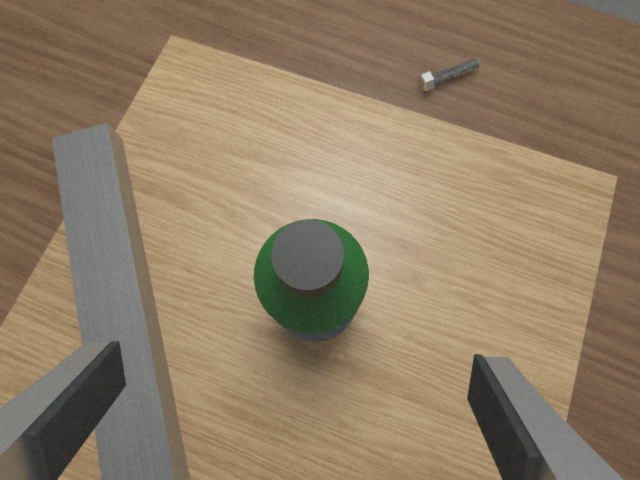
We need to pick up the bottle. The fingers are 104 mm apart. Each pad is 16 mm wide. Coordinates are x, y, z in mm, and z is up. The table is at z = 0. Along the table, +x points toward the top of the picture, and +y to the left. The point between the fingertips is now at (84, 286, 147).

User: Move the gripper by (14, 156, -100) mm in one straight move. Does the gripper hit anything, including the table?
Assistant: No

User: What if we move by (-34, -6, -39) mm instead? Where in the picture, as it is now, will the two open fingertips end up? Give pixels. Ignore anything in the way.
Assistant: (178, 458) and (462, 471)

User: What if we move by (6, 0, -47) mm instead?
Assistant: (178, 347) and (431, 356)
